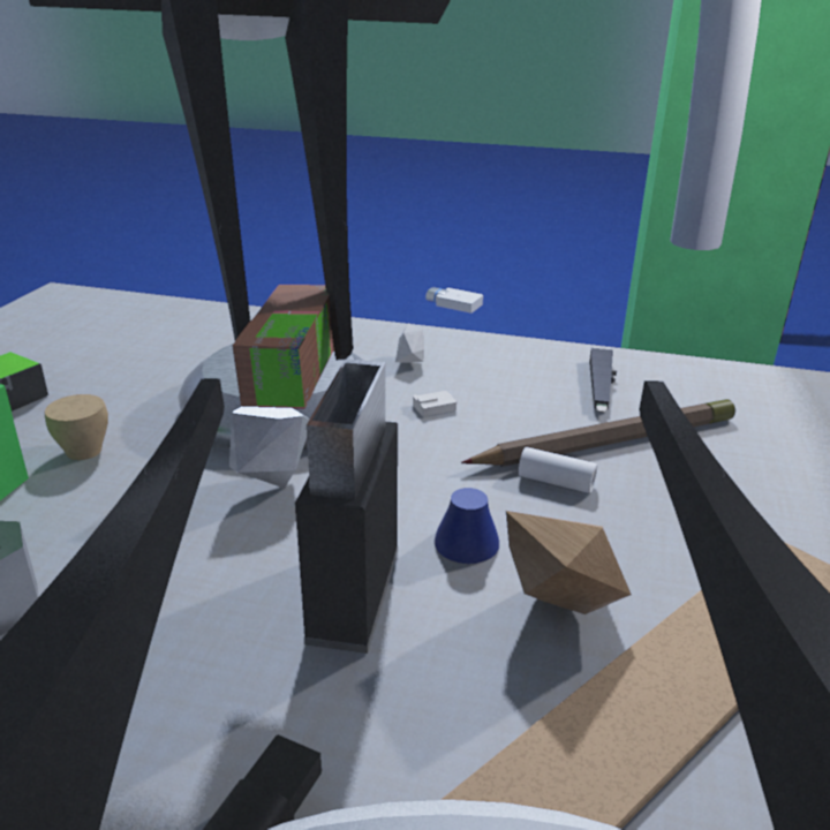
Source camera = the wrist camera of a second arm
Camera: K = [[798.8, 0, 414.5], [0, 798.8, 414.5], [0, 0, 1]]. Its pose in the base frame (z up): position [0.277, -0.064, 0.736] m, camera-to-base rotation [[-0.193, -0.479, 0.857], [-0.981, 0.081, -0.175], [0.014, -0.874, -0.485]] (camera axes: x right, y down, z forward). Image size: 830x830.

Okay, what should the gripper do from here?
Swing the held part's back end 2.2° right, pivoting on its lower end. Roll it 3.1° clockwise, as seen from its back end. Shift the held part 16.4 mm right and 14.2 mm towards the camera. Then slide it straight on.
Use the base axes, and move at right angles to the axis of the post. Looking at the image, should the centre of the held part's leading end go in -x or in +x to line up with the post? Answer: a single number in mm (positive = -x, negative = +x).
+15.3
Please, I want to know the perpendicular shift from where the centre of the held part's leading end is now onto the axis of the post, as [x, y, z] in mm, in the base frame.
[-15.3, -15.4, 0.0]
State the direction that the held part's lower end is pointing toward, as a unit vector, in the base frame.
[-0.01, -0.04, -1.00]
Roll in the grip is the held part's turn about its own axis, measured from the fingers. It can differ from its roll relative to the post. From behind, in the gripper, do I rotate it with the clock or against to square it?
against
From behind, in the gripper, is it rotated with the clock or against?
with
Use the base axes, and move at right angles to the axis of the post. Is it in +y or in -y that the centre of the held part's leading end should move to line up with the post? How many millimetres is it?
15.4 mm -y
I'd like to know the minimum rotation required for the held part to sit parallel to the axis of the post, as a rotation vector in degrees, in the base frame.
[2, -1, 0]
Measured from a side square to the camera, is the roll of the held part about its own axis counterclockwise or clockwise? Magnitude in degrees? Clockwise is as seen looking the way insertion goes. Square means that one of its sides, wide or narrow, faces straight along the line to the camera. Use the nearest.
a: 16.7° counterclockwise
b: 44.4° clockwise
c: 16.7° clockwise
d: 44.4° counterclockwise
c
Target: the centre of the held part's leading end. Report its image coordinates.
[294, 371]
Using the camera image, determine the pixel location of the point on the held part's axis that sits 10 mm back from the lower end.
[291, 342]
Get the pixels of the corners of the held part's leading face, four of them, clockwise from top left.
[285, 339], [339, 340], [305, 409], [241, 407]
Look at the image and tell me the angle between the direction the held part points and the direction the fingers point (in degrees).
33.8
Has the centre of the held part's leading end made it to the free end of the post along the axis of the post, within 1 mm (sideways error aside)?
yes
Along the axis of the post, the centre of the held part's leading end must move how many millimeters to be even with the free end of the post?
0.6 mm
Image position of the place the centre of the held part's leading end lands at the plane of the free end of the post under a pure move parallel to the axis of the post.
[294, 372]
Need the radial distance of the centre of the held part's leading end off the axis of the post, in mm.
21.7
